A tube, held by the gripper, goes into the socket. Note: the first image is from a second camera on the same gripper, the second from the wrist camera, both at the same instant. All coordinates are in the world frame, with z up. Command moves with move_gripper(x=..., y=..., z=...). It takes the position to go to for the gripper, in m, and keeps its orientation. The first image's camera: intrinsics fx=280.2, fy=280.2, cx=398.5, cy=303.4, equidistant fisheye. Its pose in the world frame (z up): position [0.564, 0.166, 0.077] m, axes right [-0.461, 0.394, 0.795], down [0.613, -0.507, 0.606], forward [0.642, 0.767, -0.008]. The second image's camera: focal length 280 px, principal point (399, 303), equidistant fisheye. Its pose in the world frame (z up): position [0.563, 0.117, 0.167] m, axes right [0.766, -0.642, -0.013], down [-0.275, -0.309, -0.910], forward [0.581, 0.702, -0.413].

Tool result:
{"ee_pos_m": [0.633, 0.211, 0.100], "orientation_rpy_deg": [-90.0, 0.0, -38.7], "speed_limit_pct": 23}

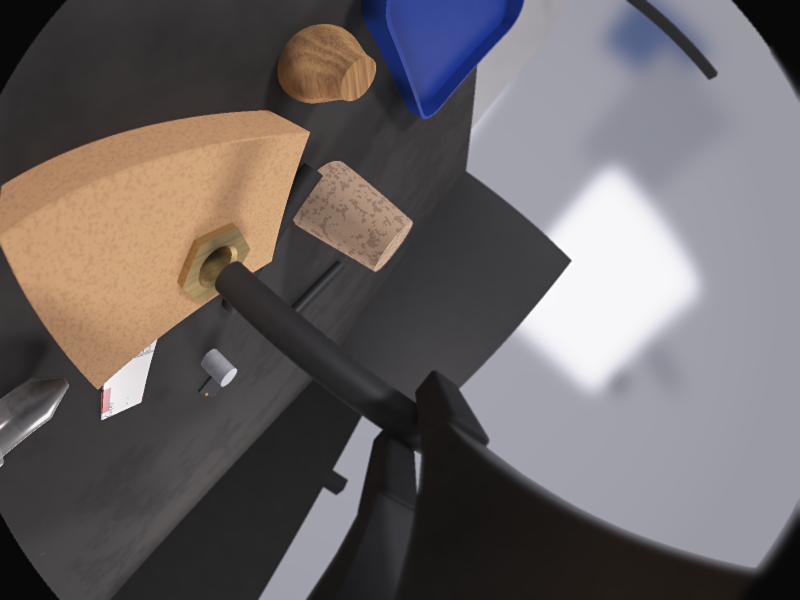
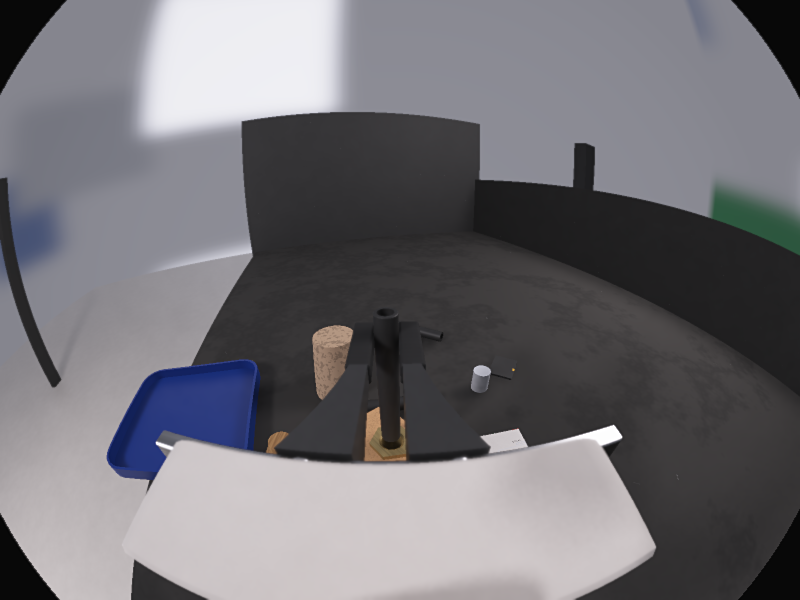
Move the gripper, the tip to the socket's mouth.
move_gripper(x=0.633, y=0.211, z=0.094)

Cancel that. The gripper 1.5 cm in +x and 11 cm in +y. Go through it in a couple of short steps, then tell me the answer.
Now at [0.633, 0.211, 0.100]
Move by [0.015, 0.110, 0.000]
x: 0.633 + 0.015 = 0.648
y: 0.211 + 0.110 = 0.321
z: 0.100 + 0.000 = 0.100
Final answer: move_gripper(x=0.648, y=0.321, z=0.100)
